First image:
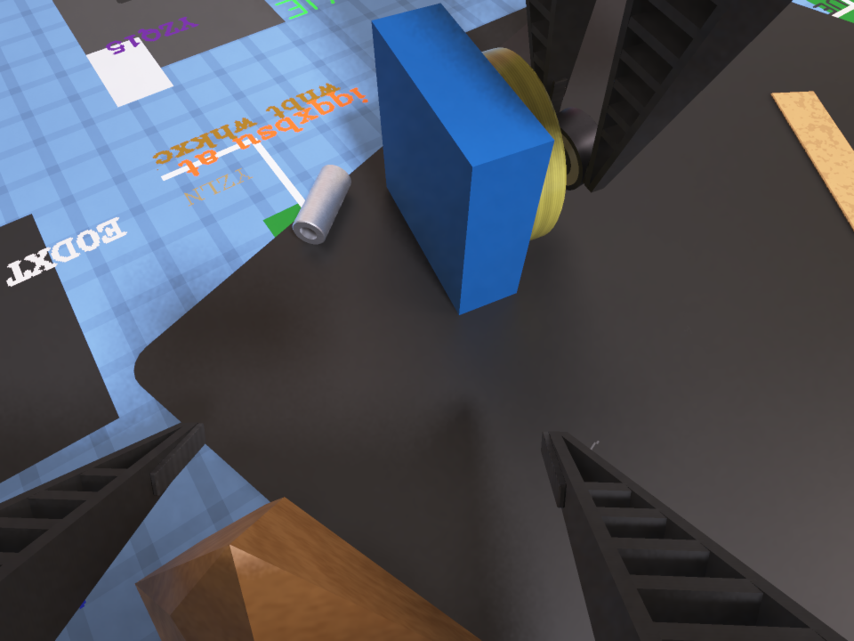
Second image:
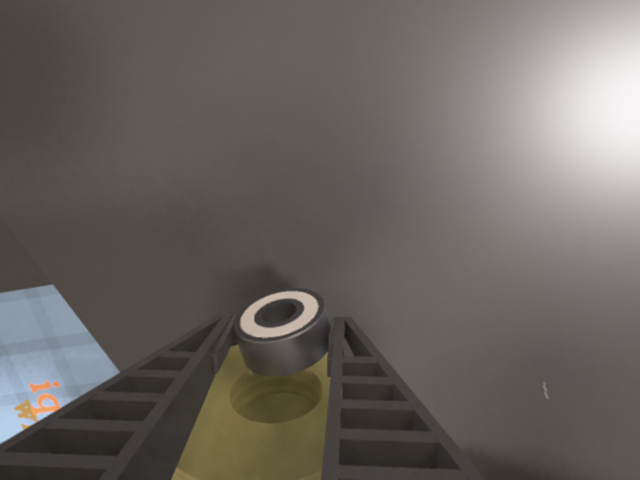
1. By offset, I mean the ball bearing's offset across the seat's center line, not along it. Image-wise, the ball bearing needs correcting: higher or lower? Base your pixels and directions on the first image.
Higher

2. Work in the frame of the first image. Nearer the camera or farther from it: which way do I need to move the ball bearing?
Farther from it.

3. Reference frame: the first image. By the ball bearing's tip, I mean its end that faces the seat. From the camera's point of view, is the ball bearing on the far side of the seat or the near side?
The near side

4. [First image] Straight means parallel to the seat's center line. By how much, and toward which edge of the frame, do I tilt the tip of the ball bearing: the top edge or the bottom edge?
12° toward the top edge
